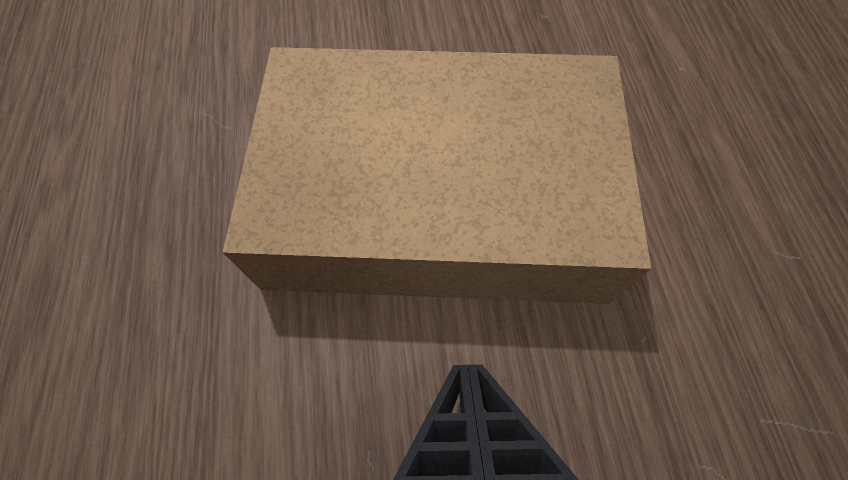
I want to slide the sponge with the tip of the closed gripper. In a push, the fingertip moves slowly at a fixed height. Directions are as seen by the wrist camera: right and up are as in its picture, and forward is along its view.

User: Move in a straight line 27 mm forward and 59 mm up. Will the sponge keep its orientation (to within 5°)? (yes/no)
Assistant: no

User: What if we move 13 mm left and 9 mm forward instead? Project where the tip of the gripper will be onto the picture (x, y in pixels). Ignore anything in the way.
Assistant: [418, 367]
